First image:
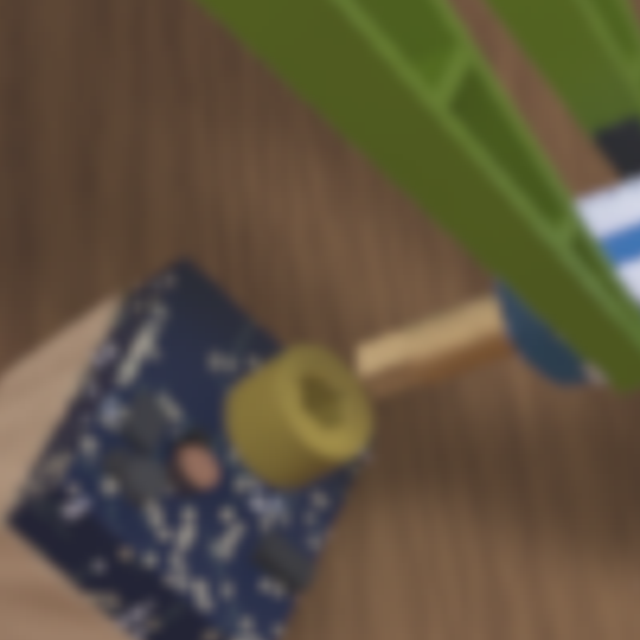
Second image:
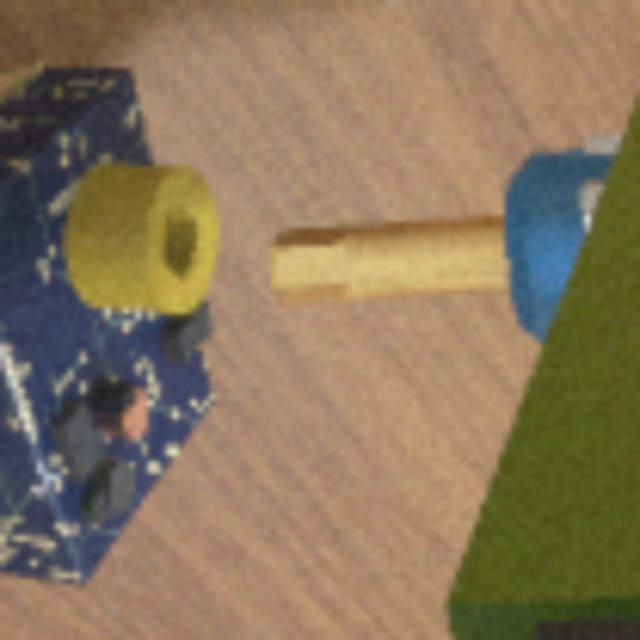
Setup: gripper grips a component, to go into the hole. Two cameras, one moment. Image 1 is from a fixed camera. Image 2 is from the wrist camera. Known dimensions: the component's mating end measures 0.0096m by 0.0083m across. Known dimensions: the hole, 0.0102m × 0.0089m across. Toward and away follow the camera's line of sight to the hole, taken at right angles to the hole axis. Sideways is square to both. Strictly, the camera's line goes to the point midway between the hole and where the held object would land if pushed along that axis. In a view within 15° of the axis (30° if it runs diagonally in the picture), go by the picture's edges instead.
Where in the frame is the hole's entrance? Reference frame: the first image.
(324, 401)

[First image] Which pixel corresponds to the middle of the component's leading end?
(372, 371)

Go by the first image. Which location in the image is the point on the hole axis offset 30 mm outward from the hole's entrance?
(449, 320)

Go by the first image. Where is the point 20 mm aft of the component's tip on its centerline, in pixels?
(474, 334)

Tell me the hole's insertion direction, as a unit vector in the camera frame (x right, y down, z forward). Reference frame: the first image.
[-0.65, 0.35, 0.67]

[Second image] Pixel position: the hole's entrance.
(183, 240)

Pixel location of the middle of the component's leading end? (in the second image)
(278, 267)

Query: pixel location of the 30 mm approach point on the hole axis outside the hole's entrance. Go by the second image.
(390, 250)

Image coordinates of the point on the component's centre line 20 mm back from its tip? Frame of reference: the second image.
(428, 257)

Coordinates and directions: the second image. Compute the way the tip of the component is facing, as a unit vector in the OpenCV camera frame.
[-1.00, 0.07, 0.03]

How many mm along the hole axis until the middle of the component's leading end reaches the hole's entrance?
14.1 mm

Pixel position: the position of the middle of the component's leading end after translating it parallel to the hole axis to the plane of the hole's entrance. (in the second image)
(184, 262)

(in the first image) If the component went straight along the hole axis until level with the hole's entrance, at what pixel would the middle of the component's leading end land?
(314, 408)

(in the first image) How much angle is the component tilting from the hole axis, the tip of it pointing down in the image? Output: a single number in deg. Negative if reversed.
-10.8

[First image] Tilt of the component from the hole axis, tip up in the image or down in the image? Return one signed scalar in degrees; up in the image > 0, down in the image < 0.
10.8

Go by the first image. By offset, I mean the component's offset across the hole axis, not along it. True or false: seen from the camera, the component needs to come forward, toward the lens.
False

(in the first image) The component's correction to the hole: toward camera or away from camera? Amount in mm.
Away from camera, 3.0 mm.

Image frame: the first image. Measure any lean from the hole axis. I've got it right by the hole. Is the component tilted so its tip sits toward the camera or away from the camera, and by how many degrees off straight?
Tip toward the camera, 4.6°
